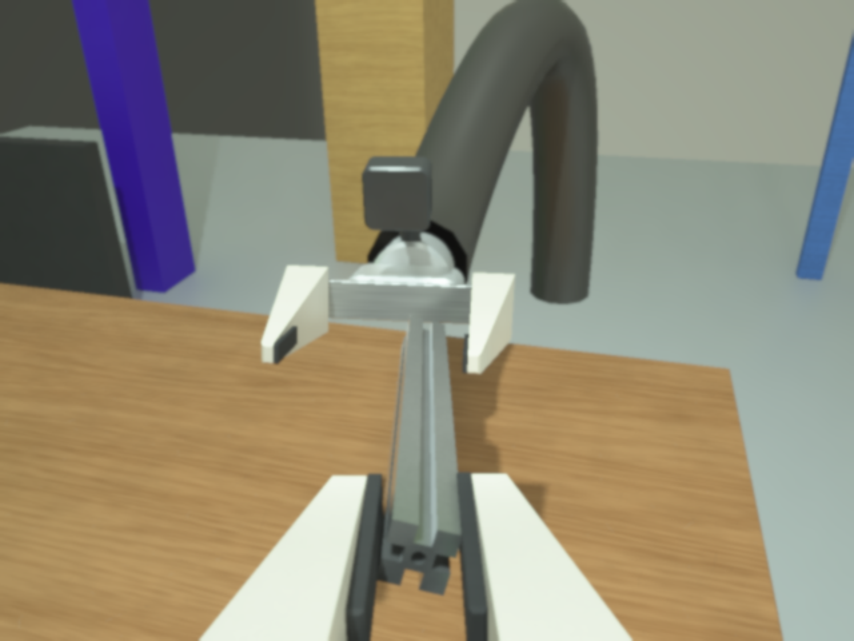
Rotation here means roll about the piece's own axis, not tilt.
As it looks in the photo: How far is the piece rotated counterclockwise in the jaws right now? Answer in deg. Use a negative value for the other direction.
-16
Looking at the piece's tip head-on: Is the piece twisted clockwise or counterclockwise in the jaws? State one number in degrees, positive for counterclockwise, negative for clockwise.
16
